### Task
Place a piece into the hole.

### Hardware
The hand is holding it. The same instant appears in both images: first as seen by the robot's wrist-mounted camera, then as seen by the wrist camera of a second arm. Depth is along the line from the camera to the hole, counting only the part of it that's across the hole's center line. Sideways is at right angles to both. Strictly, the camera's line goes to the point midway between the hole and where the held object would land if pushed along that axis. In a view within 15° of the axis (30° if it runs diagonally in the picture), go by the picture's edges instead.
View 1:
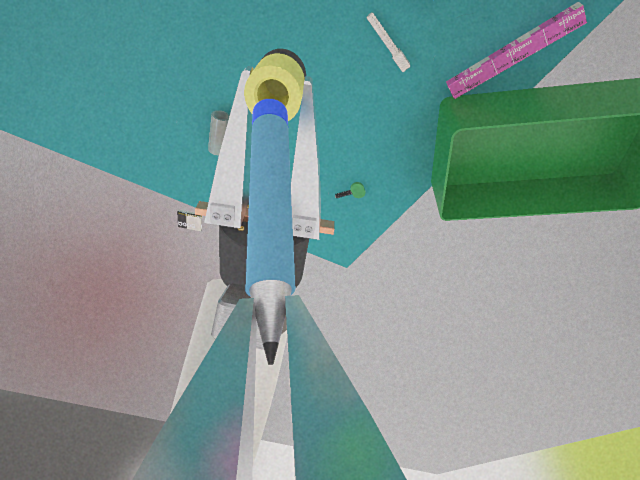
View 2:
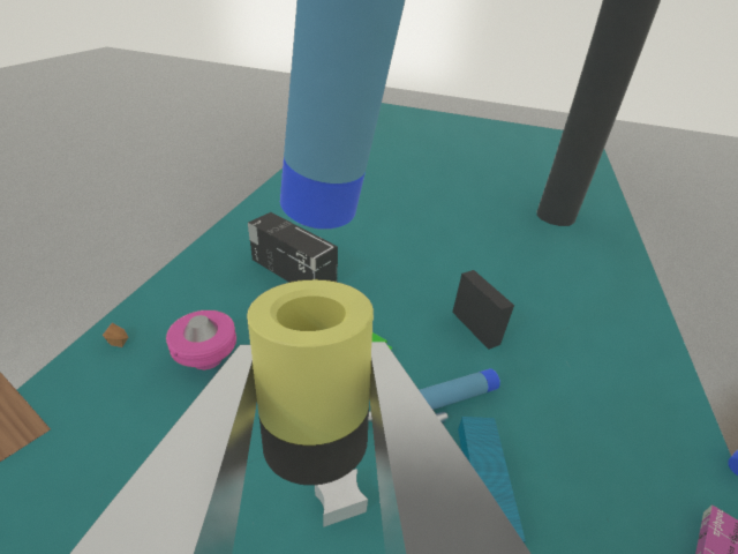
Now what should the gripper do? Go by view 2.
Swing the piece's back end 8 degrees left and 18 degrees farther from the camera, pivoting on its leading end. Shift the piece 2.4 mm left. Then slide it straight in.
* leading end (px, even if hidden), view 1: x=270, y=112
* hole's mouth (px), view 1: x=272, y=96
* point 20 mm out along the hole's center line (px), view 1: x=267, y=107
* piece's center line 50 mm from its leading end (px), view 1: x=270, y=184
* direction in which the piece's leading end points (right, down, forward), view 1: [-0.08, -0.83, 0.56]
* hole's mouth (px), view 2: x=311, y=308
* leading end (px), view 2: x=318, y=207
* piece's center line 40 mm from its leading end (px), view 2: x=347, y=21
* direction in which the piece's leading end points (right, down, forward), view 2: [-0.21, 0.70, 0.68]
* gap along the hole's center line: 27.6 mm
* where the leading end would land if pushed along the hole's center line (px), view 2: x=320, y=307
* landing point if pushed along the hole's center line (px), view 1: x=276, y=96
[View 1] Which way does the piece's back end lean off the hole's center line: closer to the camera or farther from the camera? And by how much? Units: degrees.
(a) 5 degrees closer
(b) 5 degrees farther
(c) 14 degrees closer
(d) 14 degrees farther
d
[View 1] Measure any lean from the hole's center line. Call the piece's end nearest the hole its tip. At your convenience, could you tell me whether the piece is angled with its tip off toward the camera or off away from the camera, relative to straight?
Toward
